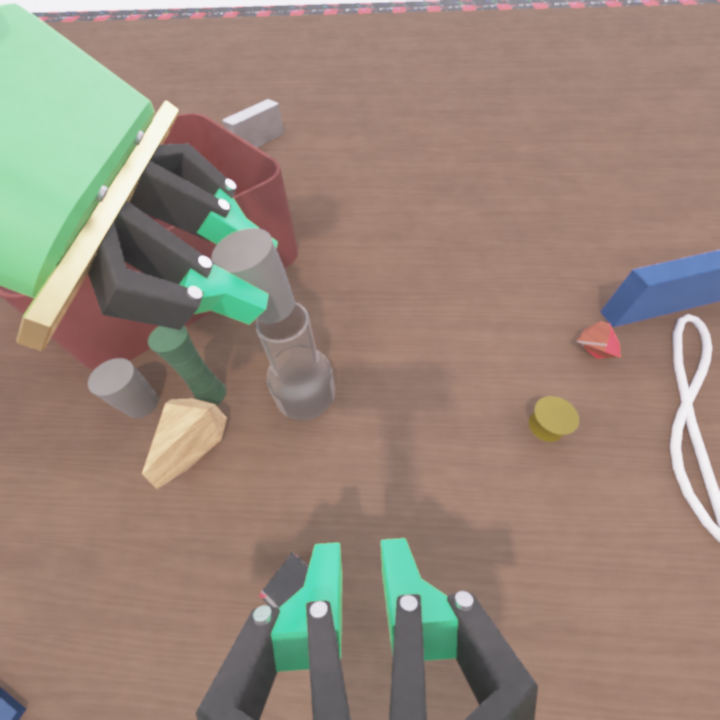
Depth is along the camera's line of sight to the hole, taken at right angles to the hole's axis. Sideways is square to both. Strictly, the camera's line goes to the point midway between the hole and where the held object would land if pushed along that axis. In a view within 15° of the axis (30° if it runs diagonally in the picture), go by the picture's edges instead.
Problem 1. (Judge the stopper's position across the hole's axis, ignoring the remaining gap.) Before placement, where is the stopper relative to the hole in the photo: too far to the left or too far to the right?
It's too far to the left.
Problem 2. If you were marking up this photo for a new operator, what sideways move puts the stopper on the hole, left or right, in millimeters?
Right, 1.4 mm
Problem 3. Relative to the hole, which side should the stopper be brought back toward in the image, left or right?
Right
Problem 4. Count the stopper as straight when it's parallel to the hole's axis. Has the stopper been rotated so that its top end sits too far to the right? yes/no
no
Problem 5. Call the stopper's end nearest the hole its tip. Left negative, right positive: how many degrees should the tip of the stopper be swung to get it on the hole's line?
-8°
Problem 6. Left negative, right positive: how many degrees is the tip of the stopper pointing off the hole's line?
8°
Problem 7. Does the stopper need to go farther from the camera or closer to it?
Closer to the camera, by 2.1 mm.
